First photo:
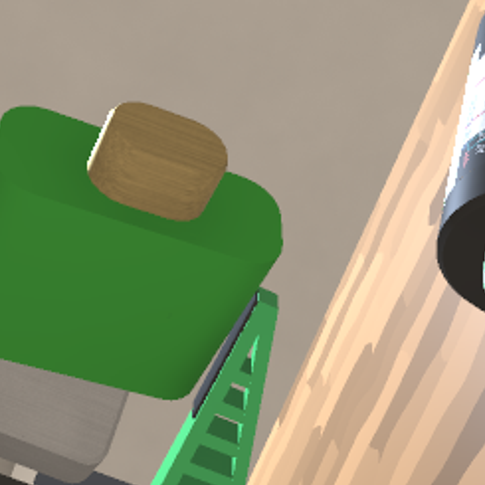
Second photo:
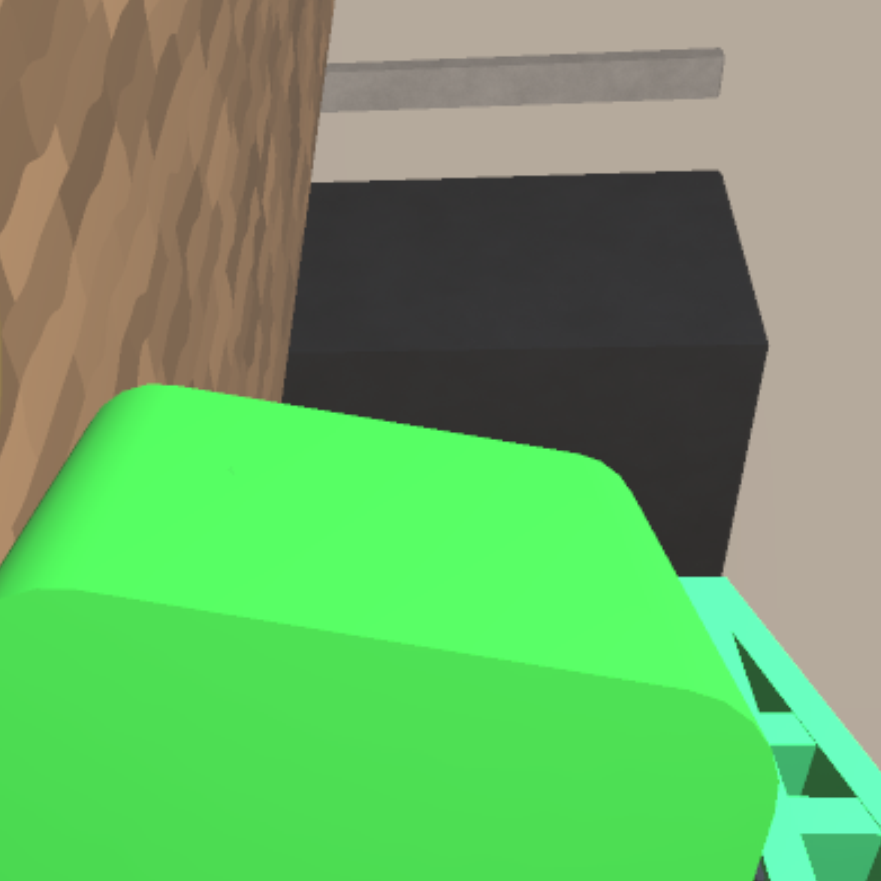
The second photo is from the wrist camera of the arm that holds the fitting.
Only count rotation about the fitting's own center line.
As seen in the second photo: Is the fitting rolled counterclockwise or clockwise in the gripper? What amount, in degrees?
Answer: 10° clockwise
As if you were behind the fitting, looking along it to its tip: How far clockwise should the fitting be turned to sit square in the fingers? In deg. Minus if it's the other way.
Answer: -10
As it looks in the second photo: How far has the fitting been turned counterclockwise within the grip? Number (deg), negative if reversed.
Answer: -10
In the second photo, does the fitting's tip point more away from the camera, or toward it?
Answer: away
